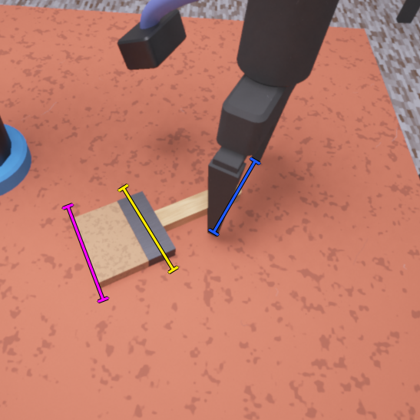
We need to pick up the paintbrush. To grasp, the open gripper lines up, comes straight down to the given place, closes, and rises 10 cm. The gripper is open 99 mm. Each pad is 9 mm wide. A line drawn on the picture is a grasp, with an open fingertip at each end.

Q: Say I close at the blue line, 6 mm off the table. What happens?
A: A finger catches its edge, and pushes it aside.
